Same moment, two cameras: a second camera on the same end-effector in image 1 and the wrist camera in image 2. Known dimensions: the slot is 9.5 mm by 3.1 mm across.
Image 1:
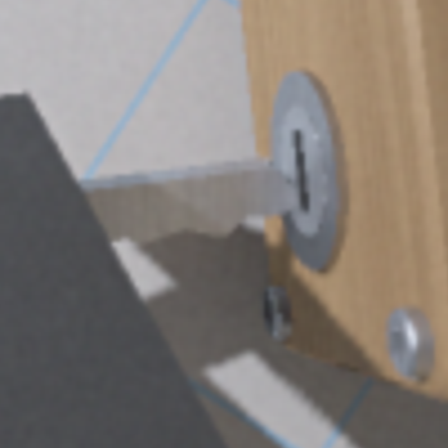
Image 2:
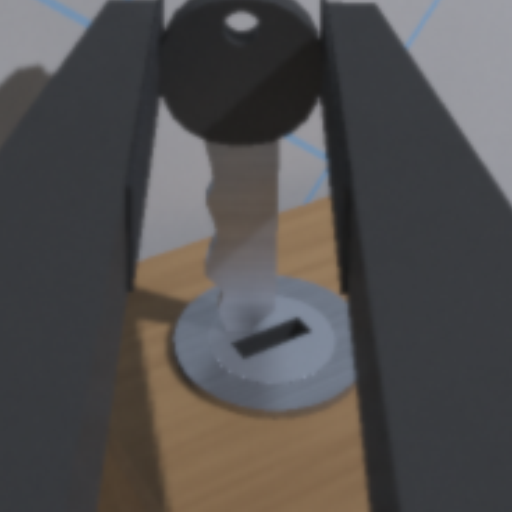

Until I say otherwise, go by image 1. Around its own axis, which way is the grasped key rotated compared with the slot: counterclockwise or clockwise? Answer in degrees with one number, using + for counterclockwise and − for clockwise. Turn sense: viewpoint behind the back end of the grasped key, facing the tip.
-31.0

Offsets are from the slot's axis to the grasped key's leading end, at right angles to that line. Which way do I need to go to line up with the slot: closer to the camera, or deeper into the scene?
Closer to the camera.

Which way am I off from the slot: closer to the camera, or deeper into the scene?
Deeper into the scene.
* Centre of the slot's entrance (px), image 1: (301, 171)
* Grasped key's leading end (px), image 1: (292, 192)
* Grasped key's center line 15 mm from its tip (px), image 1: (163, 208)
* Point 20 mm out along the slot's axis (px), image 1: (125, 190)
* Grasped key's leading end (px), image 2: (237, 323)
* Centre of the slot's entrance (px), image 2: (271, 337)
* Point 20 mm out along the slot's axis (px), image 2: (276, 189)
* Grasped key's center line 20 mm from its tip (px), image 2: (239, 177)
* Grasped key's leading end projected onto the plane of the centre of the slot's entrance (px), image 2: (237, 325)
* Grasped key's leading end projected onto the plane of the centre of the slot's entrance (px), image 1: (293, 192)

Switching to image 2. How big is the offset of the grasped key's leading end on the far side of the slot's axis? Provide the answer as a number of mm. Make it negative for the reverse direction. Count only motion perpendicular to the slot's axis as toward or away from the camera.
2.0

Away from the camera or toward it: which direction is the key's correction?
Toward the camera.
